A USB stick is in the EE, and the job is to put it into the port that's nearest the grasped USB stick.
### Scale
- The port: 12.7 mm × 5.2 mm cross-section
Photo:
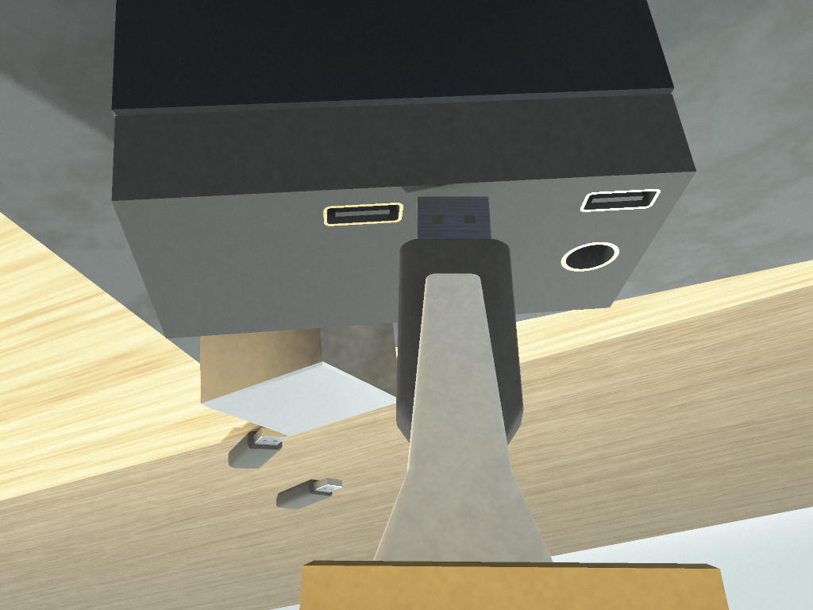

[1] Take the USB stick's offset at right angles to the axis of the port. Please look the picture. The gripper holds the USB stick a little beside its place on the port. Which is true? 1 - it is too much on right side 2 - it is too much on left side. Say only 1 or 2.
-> 1
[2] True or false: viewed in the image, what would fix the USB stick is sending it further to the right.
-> False
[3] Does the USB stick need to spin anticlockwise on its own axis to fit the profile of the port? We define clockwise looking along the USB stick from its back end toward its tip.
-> No
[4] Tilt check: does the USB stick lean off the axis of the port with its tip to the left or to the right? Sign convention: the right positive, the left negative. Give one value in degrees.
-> +6
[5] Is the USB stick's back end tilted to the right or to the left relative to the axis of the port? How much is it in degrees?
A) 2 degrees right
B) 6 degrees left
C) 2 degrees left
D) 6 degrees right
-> B
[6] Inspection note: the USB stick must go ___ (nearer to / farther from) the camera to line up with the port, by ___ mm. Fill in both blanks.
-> Farther from, 3 mm
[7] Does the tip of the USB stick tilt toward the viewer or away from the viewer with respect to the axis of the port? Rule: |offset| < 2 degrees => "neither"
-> Away
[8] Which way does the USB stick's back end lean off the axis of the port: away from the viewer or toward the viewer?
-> Toward
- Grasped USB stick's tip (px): [452, 205]
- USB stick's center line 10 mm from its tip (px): [453, 248]
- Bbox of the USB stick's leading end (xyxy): [417, 195, 488, 214]
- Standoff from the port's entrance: 3 mm
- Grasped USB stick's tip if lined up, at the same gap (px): [364, 227]
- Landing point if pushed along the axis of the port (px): [450, 191]
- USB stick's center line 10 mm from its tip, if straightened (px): [460, 256]
